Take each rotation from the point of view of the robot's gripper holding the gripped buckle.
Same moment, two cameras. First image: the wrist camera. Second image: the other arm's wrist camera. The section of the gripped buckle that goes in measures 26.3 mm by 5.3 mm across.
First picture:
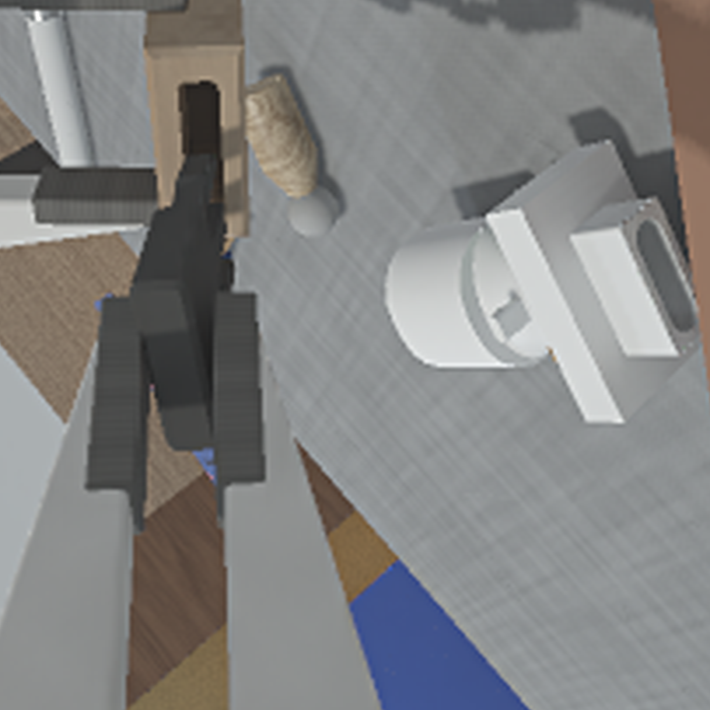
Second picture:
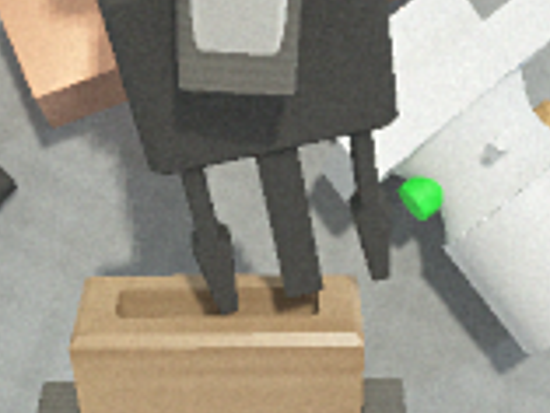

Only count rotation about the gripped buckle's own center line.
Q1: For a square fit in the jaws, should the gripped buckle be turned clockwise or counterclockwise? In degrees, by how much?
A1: Clockwise, 7 deg
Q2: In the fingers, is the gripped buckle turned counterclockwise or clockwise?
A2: Counterclockwise
